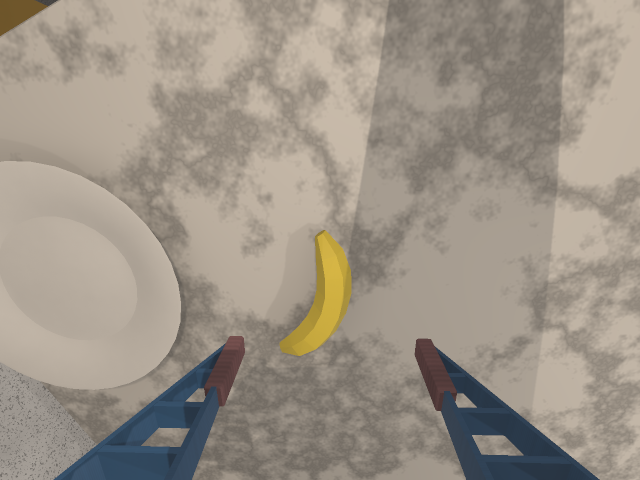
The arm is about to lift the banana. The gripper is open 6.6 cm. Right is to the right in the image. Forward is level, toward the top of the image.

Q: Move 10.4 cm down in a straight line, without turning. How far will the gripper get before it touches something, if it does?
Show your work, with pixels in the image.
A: Path of the gripper's tip: [329, 345] to [329, 249]
Height above the table: 13.8 cm to 3.4 cm
Nothing is in the way.
Answer: All the way
